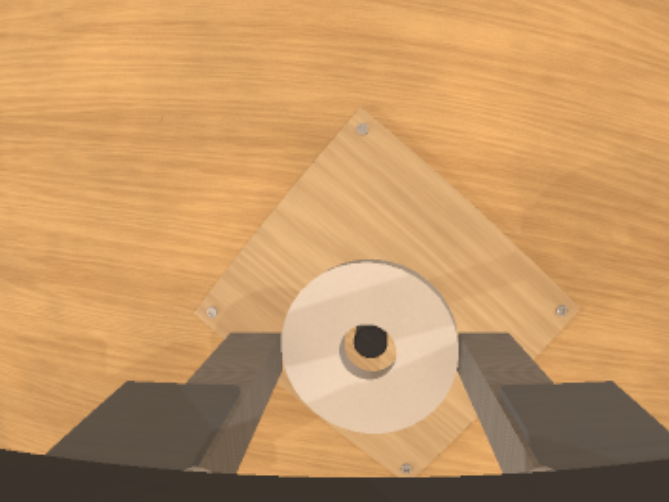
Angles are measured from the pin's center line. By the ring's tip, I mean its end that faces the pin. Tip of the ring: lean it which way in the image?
Left
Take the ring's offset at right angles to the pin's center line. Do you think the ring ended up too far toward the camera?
Yes
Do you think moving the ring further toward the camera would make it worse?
Yes
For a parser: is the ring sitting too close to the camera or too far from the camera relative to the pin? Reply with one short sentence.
It is too close to the camera.
